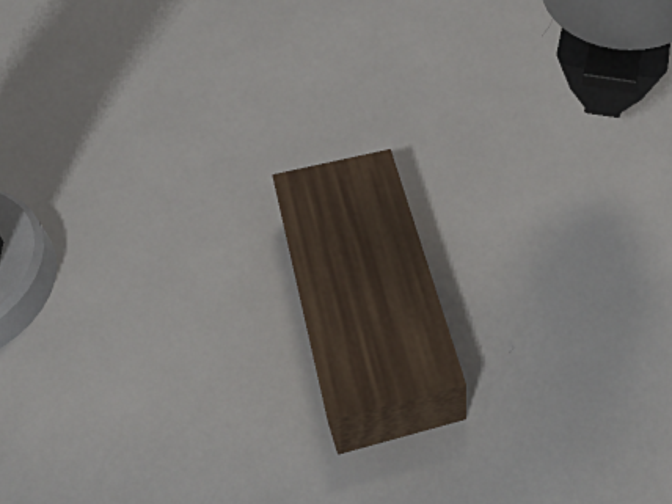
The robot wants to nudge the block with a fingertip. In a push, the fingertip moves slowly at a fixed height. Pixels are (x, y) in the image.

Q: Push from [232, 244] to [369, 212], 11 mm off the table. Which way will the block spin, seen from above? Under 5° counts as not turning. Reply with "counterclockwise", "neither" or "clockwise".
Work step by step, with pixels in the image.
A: In the image, it goes mostly right.
The center of mass is at [365, 292]. Projected to the push's height, it's at [367, 299].
The push's line passes above the center of mass.
Pushing right, above the center of mass, turns it clockwise.
Answer: clockwise
